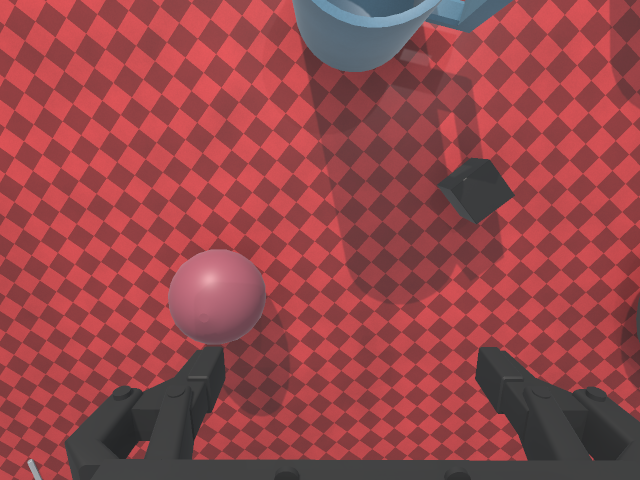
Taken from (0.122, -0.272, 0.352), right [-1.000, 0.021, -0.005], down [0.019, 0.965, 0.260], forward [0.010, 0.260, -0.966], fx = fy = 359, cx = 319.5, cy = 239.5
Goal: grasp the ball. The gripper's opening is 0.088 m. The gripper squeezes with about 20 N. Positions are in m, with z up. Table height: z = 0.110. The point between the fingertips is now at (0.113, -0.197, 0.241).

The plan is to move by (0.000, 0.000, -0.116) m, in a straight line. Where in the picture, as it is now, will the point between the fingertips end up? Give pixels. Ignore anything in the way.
(336, 259)

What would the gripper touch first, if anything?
The ball
